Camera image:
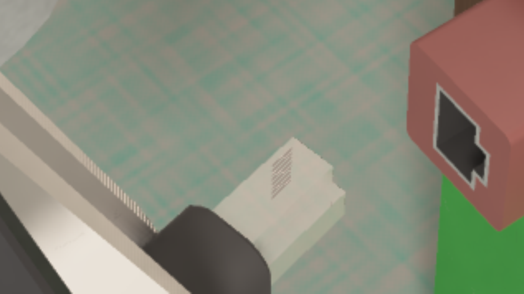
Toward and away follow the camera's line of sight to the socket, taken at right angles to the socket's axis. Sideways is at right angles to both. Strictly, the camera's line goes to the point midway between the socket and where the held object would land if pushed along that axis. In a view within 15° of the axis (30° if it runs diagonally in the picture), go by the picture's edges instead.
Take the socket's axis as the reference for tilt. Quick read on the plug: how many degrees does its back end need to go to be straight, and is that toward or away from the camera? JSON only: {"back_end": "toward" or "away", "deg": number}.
{"back_end": "away", "deg": 6}

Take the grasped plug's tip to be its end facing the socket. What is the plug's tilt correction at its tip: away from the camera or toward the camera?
The tip needs 6° toward the camera.

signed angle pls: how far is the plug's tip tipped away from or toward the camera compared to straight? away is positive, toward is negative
+6°

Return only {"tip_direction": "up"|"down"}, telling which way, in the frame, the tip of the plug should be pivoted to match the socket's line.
{"tip_direction": "down"}

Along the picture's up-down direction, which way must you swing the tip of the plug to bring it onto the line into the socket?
Downward

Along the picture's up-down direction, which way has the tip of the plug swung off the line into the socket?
Upward

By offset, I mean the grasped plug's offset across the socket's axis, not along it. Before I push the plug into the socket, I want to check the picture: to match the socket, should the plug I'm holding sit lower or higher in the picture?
lower

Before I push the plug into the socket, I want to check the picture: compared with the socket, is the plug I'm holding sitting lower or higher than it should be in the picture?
higher

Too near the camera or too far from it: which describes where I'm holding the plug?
Too far from it.

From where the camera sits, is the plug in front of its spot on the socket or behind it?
behind
